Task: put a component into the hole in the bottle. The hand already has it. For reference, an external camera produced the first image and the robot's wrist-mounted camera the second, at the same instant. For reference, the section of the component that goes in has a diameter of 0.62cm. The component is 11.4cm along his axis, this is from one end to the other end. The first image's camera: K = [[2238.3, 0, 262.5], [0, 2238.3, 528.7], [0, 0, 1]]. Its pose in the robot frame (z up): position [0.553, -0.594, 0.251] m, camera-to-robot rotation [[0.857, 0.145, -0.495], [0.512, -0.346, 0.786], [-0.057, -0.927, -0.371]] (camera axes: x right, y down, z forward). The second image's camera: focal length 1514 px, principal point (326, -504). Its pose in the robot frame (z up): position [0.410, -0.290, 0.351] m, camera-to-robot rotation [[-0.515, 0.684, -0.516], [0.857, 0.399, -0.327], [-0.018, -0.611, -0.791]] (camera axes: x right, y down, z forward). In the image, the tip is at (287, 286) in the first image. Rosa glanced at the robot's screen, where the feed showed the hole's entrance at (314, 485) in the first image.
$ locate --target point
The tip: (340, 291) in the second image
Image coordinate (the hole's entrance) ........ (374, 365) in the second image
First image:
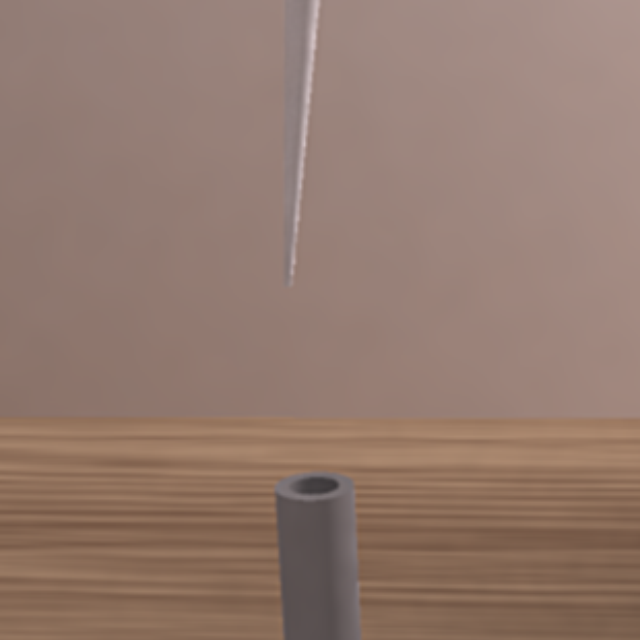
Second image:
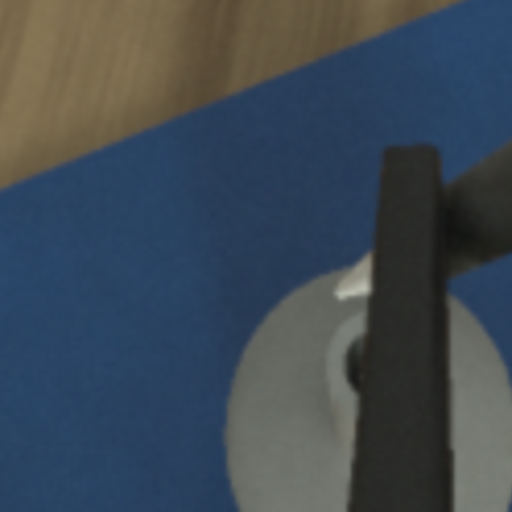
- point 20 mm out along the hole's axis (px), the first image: (308, 367)
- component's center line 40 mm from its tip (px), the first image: (300, 19)
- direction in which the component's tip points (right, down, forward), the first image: [-0.05, 0.98, 0.22]
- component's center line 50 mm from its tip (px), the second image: (427, 244)
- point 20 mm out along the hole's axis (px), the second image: (375, 338)
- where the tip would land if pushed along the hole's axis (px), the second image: (343, 343)
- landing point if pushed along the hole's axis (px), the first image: (298, 495)
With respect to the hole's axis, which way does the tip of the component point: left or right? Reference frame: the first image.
left
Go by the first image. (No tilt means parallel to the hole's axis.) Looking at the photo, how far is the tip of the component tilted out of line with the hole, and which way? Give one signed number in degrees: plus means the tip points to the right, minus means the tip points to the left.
-6°
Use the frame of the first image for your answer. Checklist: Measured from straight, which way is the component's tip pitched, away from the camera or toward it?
The tip is pitched 9° toward the camera.
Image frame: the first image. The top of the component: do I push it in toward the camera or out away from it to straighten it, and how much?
In toward the camera, 9 degrees
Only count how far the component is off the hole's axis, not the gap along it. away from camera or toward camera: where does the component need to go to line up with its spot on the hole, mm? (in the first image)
away from camera, 4.2 mm
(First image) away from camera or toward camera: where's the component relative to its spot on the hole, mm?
toward camera, 4.2 mm
